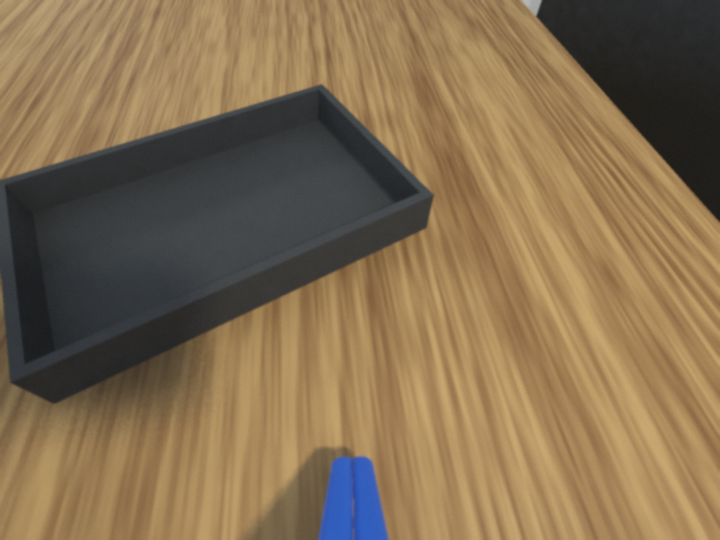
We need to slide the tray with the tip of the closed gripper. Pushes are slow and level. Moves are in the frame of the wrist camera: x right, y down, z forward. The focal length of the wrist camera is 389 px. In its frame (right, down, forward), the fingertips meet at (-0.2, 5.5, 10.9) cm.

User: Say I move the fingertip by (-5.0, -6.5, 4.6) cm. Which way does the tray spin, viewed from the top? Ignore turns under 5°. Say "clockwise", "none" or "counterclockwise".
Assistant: none

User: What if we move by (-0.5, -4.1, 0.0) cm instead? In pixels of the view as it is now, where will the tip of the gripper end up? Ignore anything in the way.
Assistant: (334, 319)

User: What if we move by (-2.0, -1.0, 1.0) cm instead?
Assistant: (288, 415)

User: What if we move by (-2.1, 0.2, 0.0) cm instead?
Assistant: (279, 471)

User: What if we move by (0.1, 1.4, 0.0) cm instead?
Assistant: (354, 515)
